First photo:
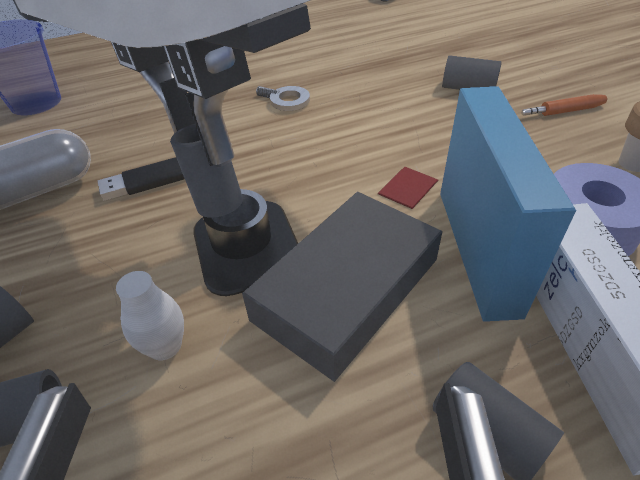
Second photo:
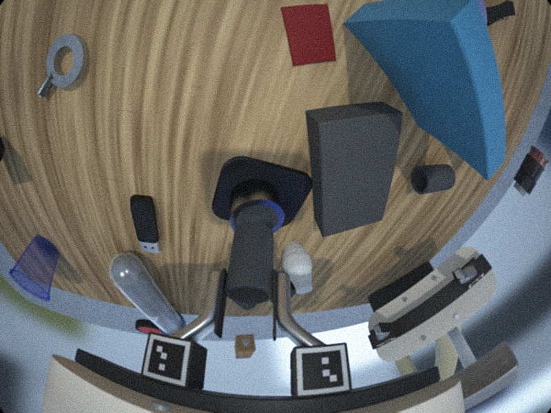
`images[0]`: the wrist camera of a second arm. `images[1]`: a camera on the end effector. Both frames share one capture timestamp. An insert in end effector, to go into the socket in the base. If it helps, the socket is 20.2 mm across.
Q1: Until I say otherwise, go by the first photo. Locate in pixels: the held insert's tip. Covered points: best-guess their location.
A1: (220, 203)

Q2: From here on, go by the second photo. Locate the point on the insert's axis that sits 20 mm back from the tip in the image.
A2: (250, 271)

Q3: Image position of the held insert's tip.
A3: (253, 234)

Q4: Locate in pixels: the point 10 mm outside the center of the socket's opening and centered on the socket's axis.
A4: (259, 236)

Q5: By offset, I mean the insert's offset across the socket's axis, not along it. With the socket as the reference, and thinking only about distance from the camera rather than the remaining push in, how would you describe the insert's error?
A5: Further from the camera than the target

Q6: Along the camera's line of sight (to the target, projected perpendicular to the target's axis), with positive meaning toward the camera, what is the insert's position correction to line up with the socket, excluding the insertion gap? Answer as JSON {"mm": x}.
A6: {"mm": 4.6}

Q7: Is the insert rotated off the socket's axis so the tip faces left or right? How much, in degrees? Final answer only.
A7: 10° right

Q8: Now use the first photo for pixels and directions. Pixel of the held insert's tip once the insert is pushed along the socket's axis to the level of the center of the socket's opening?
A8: (222, 211)

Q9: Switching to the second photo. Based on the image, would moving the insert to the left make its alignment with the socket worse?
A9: Yes

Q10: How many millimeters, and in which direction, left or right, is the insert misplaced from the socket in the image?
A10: 2.6 mm, left

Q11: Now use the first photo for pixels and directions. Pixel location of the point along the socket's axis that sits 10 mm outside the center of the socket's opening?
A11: (230, 190)

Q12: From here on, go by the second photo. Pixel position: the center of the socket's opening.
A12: (257, 220)

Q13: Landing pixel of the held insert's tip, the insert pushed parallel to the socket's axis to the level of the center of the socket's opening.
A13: (252, 227)

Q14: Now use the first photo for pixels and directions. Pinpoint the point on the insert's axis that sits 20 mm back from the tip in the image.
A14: (204, 159)

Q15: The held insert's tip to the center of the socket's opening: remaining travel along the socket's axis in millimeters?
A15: 4.5 mm

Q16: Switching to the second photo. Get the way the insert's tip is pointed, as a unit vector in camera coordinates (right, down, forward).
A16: [0.00, -0.68, 0.73]

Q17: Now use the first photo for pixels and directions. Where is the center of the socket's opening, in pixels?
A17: (234, 209)
